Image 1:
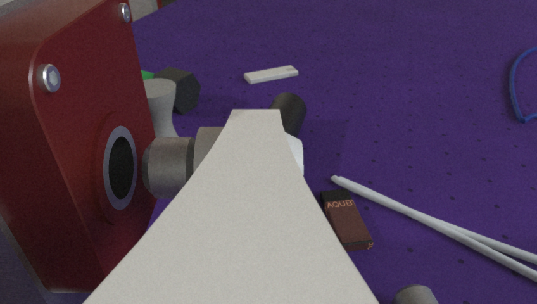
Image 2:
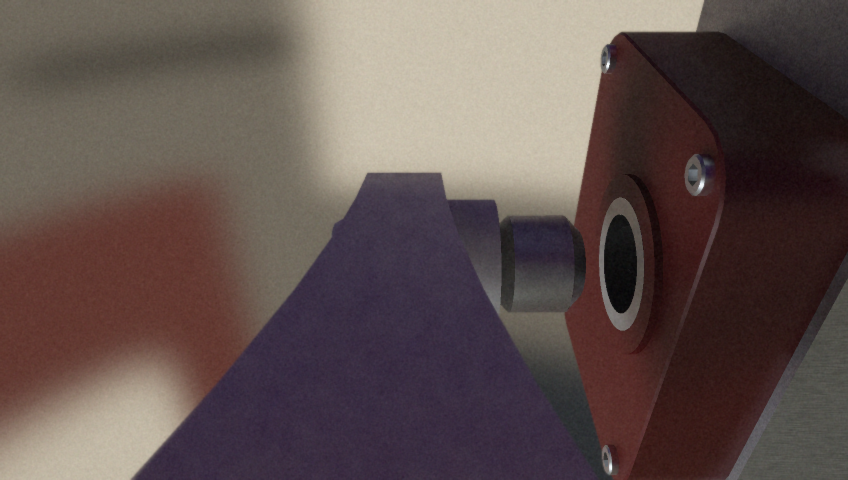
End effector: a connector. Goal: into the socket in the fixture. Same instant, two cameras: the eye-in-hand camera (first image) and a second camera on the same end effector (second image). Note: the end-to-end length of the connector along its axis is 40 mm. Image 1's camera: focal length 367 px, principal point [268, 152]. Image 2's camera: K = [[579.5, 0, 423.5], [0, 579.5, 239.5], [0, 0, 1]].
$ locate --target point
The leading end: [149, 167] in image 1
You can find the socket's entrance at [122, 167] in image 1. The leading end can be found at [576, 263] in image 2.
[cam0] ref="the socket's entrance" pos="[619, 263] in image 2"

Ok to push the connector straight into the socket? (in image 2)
Yes. It's lined up and straight, so slide it straight in.
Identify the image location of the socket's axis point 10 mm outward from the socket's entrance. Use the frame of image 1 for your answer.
[159, 167]
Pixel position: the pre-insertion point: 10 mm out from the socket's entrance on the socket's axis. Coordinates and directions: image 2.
[559, 263]
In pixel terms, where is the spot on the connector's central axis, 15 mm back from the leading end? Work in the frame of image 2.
[487, 263]
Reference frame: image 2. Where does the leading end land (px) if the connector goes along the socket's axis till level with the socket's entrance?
[619, 263]
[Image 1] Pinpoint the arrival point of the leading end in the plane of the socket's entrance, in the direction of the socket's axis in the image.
[122, 167]
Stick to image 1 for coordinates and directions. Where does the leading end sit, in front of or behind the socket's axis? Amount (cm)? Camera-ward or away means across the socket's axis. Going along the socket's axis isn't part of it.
0.00 cm
